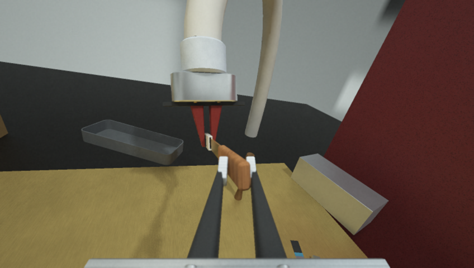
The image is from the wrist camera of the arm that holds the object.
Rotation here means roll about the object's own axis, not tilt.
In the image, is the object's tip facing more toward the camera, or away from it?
Away
